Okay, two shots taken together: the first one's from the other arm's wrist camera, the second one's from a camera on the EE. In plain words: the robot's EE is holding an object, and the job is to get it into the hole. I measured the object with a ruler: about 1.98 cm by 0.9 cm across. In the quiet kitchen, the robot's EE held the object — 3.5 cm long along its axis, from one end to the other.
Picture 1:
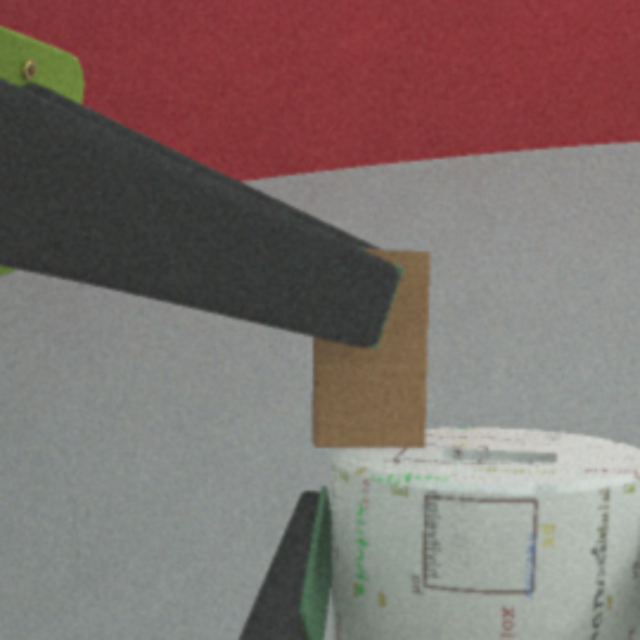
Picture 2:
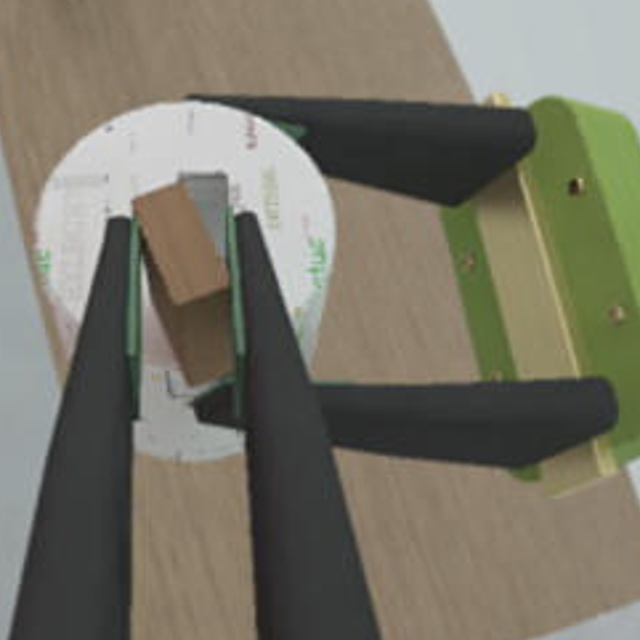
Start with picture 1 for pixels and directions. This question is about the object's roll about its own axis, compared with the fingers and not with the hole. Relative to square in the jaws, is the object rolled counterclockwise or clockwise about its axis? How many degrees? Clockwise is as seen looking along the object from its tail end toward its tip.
Counterclockwise, 20°

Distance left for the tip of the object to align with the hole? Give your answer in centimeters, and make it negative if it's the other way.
-2.29

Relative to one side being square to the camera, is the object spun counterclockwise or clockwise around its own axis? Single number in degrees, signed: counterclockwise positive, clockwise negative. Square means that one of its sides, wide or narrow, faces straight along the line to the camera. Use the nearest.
8

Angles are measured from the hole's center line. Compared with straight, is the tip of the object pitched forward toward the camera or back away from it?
The tip is pitched forward toward the camera.

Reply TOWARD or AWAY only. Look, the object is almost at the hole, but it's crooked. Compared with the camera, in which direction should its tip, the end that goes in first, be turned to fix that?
AWAY

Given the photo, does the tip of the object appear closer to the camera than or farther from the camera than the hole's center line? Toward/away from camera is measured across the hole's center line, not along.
Farther

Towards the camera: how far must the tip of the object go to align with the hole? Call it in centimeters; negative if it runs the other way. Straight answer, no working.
0.64

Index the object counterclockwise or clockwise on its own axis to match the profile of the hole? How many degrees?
Clockwise, 20°
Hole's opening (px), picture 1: (496, 455)
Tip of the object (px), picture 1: (367, 444)
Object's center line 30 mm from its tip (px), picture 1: (371, 277)
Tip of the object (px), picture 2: (191, 332)
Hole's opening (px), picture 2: (204, 218)
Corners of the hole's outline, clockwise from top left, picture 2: (176, 172), (228, 170), (233, 266), (178, 268)
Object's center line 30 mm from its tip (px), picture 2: (181, 255)
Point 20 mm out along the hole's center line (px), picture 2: (202, 161)
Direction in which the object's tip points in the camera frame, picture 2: [0.09, 0.58, 0.81]
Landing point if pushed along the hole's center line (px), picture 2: (191, 333)
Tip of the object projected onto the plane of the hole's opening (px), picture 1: (367, 446)

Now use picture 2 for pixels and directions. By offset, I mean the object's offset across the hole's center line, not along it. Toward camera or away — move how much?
23.5 mm away from the camera.

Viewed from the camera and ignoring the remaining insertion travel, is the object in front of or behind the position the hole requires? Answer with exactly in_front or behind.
in_front
